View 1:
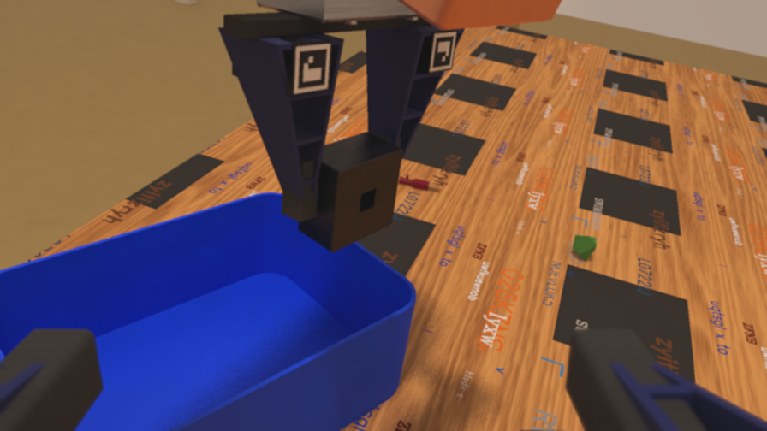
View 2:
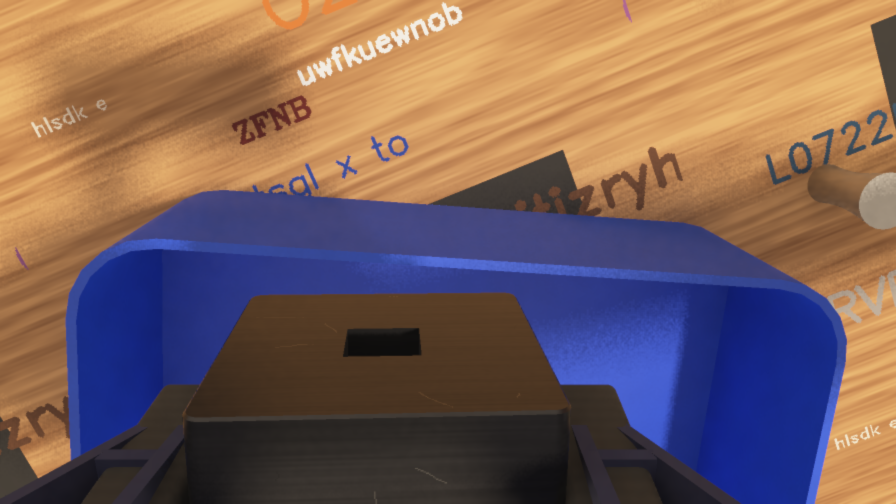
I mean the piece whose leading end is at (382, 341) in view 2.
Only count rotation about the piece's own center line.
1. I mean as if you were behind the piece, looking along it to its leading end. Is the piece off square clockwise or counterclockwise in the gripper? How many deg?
4° clockwise

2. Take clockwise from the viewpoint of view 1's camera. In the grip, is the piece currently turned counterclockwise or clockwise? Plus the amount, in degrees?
4° counterclockwise

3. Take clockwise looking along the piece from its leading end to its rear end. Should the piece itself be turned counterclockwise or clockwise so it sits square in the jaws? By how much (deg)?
4° clockwise
